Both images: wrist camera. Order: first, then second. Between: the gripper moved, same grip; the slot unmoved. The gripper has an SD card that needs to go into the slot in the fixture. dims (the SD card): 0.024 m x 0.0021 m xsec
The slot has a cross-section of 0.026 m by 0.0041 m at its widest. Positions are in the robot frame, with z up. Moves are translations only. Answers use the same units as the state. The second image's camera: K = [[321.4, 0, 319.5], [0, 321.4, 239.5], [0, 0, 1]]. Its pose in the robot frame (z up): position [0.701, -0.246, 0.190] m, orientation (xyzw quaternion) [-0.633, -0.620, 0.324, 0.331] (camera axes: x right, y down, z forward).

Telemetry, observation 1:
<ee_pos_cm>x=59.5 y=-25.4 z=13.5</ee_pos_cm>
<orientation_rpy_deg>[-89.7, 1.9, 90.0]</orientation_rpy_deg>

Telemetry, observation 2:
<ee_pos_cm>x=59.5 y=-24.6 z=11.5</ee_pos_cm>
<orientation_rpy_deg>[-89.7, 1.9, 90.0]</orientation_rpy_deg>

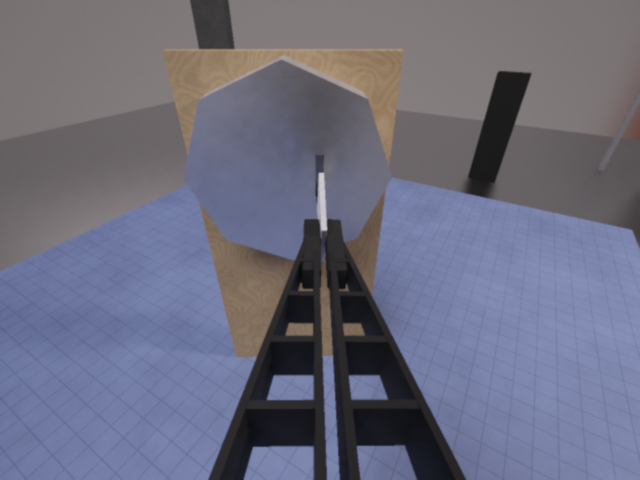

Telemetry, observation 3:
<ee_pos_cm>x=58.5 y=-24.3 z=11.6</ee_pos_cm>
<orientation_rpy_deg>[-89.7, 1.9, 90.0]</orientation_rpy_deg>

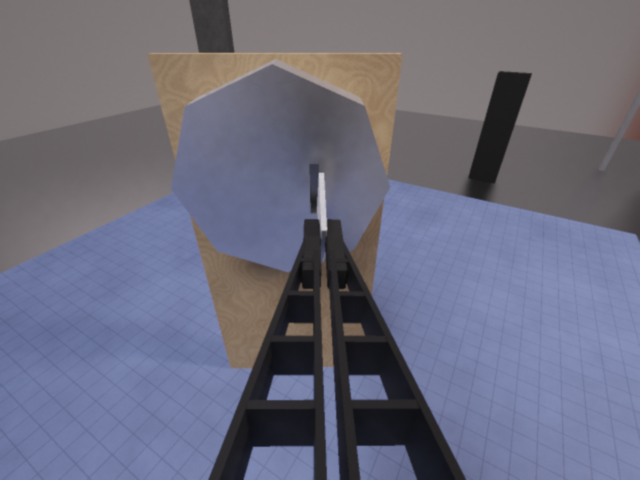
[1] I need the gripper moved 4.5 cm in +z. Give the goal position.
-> x=58.5 y=-24.3 z=16.1
